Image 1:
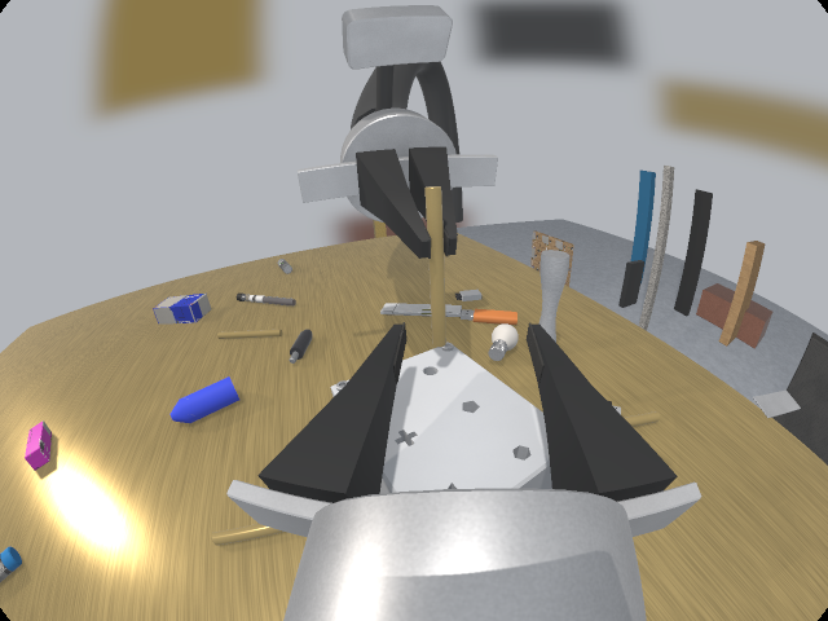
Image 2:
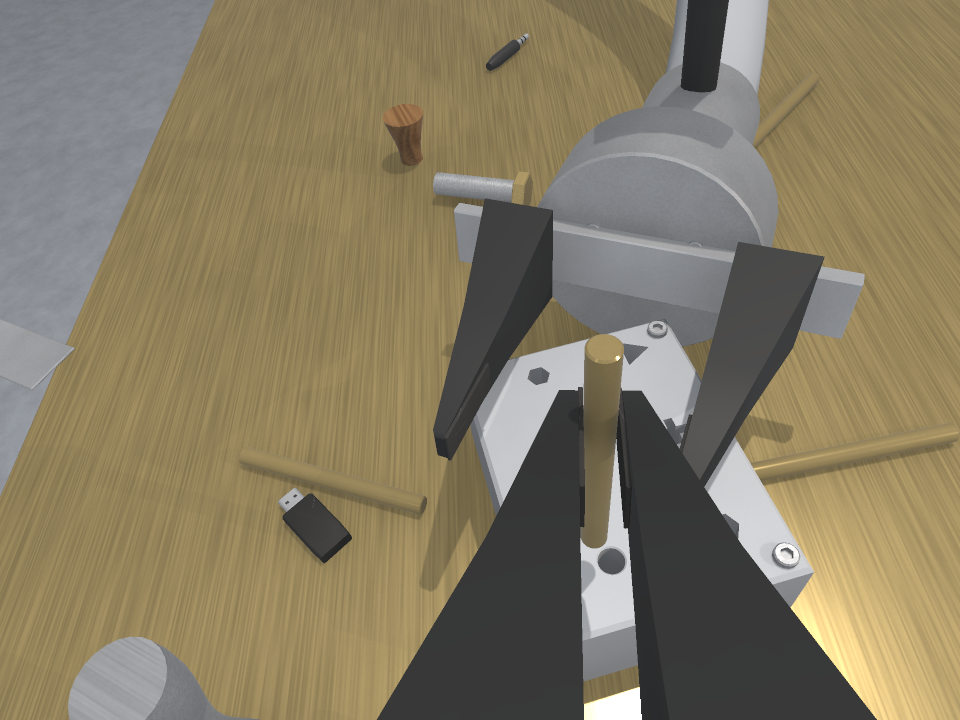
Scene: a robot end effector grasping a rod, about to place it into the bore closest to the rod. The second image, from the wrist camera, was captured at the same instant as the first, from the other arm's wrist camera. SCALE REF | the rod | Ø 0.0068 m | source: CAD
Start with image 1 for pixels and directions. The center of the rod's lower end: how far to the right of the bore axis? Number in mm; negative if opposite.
4.9
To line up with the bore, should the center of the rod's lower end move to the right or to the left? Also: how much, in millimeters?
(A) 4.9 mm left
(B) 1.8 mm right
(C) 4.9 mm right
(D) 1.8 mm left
A
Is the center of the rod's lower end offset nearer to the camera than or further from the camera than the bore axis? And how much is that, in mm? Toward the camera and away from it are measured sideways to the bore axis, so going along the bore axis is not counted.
Further, 1.5 mm
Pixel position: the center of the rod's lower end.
[439, 344]
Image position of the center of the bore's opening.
[430, 370]
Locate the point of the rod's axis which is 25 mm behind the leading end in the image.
[437, 298]
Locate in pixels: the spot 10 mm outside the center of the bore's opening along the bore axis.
[429, 354]
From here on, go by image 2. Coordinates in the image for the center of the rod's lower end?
[593, 536]
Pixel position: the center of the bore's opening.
[611, 560]
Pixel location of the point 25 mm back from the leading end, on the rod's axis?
[596, 489]
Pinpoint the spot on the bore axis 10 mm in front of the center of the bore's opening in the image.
[613, 544]
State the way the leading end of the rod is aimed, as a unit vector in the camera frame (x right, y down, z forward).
[0.10, 0.63, 0.77]
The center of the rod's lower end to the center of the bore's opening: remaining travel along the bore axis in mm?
15.2 mm
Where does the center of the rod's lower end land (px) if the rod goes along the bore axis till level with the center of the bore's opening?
[592, 561]
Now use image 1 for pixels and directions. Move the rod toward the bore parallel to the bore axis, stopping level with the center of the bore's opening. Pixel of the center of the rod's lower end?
[439, 368]
